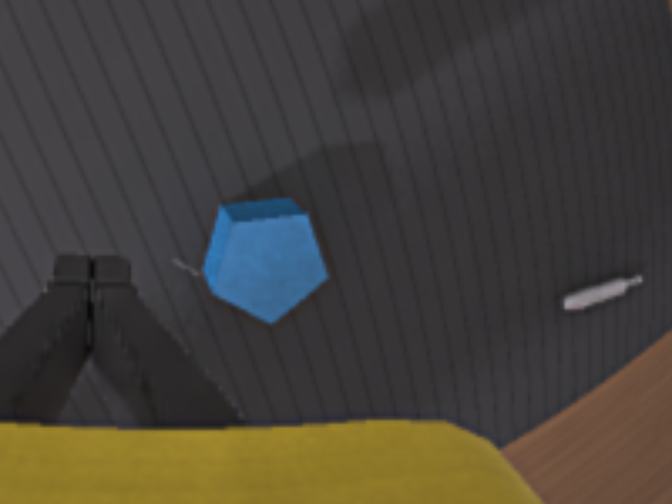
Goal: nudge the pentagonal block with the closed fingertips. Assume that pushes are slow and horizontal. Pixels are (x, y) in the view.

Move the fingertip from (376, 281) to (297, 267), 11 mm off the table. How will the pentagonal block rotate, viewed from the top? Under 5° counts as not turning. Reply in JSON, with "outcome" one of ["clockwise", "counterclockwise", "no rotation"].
{"outcome": "no rotation"}
